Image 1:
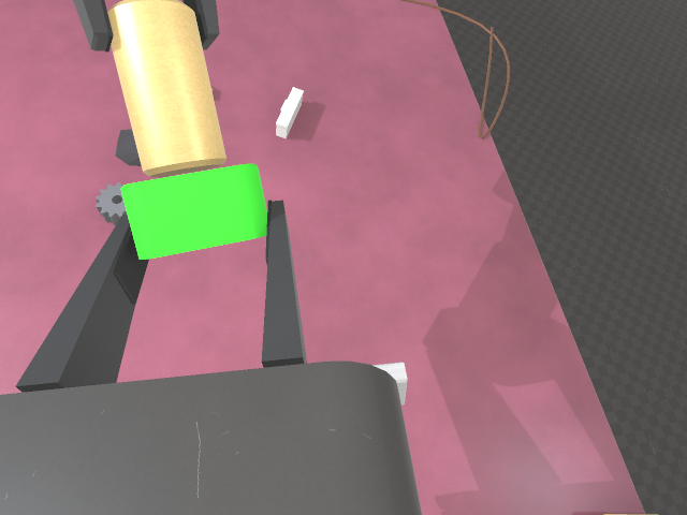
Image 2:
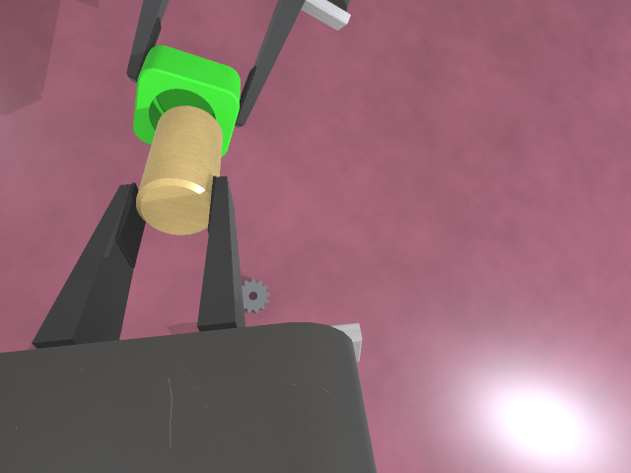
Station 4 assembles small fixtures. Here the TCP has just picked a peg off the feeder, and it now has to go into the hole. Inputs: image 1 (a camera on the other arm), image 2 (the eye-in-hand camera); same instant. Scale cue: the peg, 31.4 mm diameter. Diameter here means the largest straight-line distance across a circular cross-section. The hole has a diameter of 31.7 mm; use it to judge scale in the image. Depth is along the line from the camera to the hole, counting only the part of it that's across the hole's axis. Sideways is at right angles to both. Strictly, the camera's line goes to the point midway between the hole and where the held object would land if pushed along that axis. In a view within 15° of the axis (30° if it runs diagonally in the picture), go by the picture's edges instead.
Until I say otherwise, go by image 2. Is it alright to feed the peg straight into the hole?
Not yet. Move the peg 5 mm left and 5 mm closer to the camera. Then guide it straight in.
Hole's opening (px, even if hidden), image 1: (199, 174)
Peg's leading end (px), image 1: (187, 170)
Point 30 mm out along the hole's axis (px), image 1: (180, 93)
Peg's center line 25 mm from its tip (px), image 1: (171, 104)
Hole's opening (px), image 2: (183, 119)
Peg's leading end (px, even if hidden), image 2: (190, 132)
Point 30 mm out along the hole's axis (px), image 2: (175, 155)
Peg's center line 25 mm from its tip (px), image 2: (185, 162)
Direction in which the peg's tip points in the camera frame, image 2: [-0.11, -0.73, 0.68]
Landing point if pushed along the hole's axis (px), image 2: (191, 129)
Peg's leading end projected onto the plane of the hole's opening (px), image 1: (188, 177)
